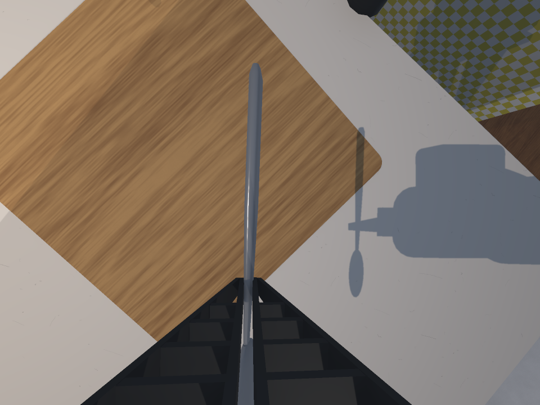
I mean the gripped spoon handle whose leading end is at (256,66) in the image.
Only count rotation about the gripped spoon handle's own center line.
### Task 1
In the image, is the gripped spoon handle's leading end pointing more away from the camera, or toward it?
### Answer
Away

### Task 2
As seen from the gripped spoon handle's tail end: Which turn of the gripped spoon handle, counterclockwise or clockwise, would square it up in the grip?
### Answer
Clockwise

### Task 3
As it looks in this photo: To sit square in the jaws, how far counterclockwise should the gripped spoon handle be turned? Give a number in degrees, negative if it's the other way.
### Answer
-16.9
